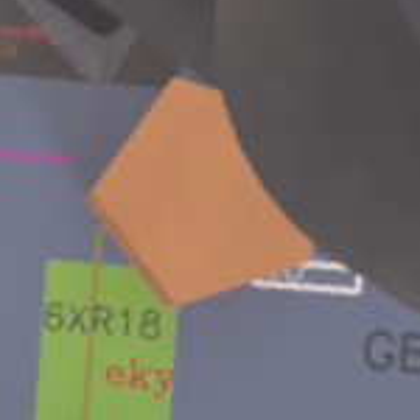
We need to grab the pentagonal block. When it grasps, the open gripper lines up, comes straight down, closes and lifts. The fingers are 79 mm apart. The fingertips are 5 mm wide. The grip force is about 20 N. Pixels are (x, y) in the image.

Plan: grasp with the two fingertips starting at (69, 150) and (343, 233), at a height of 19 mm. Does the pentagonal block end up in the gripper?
Yes.
